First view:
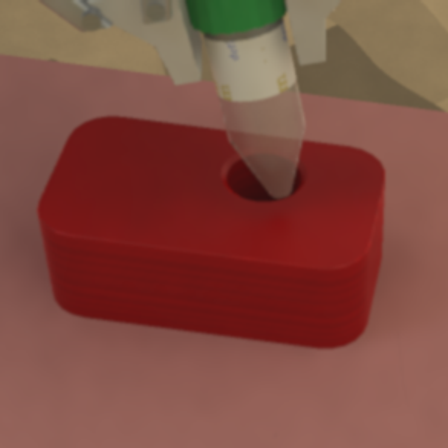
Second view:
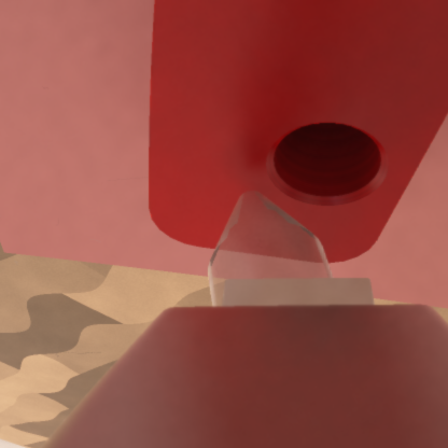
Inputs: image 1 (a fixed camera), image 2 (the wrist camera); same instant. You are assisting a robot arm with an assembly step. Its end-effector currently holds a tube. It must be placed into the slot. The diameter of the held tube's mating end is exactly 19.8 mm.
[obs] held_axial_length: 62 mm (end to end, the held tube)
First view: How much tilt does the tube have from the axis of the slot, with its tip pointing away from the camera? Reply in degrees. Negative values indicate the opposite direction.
-14

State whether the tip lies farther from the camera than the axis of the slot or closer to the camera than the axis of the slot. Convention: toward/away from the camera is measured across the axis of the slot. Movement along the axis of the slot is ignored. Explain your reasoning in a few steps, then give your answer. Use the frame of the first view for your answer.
The first view: tip at (281,193), slot at (264,173)
The second view: tip at (250,200), slot at (327,167)
Let g be the gap along the axis, d the offset away from the first view's camera, and s the offset to the right in the first view
s ≈ 4.3 mm
In the first view it looks -5.2 mm out along the axis: 0.77 g + 0.64 d = -5.2
In the second view it looks -14.4 mm across the axis (right is positive): 1.0 d - 0.04 s = -14.4
Solving: g = 5.1 mm, d = -14.2 mm
Answer: closer

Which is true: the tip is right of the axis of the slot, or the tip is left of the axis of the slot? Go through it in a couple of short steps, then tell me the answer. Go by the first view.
Tip at (281,193), slot at (264,173)
Gap along the axis ≈ 5.0 mm
Pushed straight in, it lands at (281,208)
Its miss has a component of 16.4 px right
Scale that way ≈ 3.78 px/mm
Offset = 16.4 / 3.78 = 4.3 mm
Answer: right
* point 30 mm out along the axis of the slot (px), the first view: (260,80)
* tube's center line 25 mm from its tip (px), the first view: (261,104)
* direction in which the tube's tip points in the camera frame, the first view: [0.13, 0.79, 0.60]
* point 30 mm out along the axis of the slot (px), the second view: (327,306)
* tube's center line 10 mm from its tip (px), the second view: (259,236)
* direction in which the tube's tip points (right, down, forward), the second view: [-0.24, -0.77, 0.60]
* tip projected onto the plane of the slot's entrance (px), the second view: (253,181)
